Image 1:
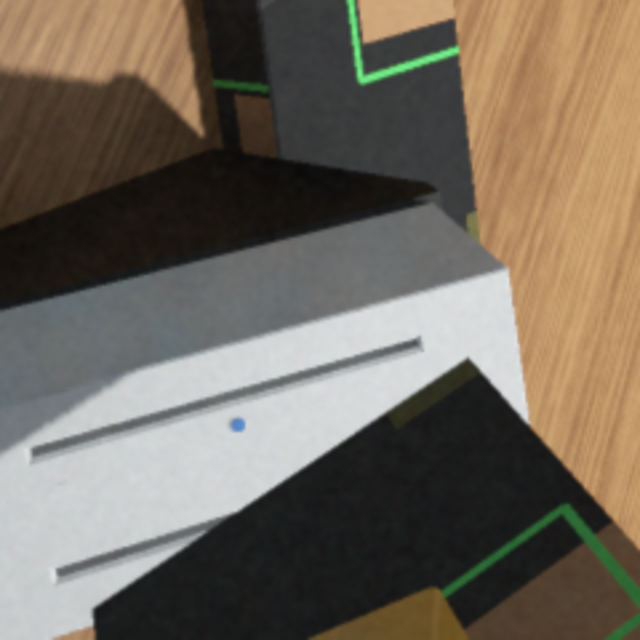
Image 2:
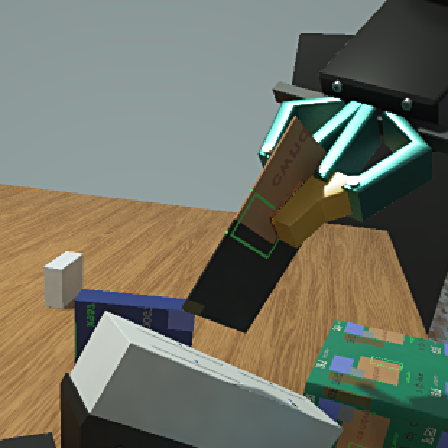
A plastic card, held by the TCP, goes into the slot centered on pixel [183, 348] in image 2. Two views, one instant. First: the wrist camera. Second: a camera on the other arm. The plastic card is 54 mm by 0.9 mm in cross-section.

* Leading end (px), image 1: (288, 479)
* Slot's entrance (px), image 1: (254, 513)
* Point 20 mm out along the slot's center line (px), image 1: (283, 592)
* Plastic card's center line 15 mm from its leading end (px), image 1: (316, 542)
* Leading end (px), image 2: (215, 322)
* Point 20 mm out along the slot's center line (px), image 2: (204, 313)
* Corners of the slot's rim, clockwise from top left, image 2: (139, 329), (221, 364), (223, 366), (140, 331)
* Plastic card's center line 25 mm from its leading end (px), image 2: (245, 274)
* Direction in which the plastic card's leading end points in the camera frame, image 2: [-0.49, 0.85, 0.21]
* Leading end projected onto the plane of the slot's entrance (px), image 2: (192, 361)
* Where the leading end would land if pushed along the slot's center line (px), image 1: (257, 408)

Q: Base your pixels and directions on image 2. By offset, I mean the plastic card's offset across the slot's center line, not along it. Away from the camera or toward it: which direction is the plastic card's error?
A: Toward the camera.

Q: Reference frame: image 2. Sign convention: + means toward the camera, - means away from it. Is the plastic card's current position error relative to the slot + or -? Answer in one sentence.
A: The error is +.

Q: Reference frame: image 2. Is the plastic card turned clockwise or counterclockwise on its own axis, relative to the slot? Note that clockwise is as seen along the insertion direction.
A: Counterclockwise

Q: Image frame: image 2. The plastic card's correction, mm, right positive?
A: -6.6 mm

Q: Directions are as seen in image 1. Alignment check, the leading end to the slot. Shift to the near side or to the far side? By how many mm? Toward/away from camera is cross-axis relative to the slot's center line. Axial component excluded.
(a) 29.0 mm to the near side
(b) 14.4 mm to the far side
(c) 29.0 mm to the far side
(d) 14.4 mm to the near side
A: b

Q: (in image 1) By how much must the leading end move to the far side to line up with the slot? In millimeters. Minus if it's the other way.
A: 14.4
